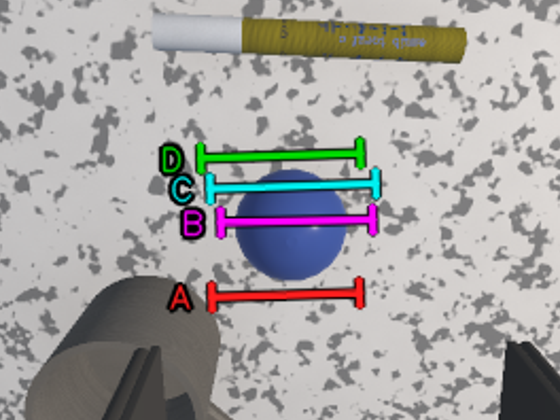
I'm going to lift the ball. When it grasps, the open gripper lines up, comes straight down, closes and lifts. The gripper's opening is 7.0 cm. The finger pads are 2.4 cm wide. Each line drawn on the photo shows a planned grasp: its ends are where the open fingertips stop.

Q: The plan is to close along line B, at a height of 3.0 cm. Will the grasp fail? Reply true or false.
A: false
